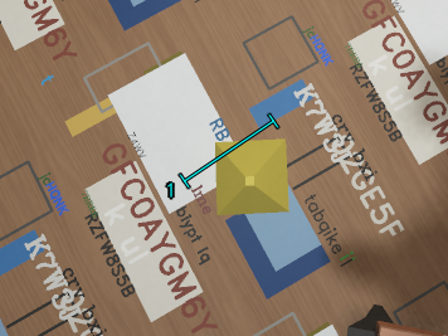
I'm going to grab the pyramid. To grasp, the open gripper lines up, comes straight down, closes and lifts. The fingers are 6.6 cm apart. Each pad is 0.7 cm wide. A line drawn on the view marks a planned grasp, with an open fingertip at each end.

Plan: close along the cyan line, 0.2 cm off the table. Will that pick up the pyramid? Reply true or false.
false
